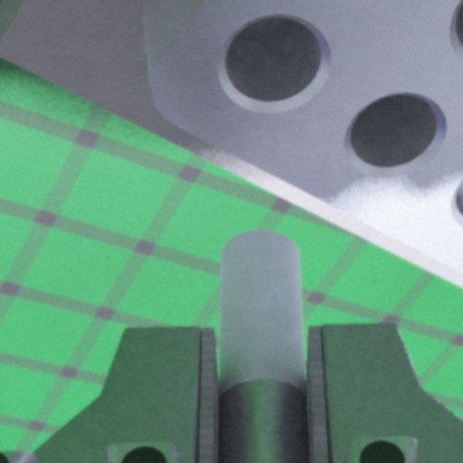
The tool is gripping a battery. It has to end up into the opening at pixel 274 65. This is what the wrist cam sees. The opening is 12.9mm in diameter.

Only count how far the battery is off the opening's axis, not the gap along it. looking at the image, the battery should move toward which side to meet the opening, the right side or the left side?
the right side
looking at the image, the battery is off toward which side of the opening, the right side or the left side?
the left side
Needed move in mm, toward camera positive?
17 mm
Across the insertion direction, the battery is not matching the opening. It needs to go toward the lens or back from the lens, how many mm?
Toward the lens, 17 mm.
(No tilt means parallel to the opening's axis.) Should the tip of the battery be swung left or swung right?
It should be swung left.
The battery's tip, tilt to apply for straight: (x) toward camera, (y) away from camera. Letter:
y
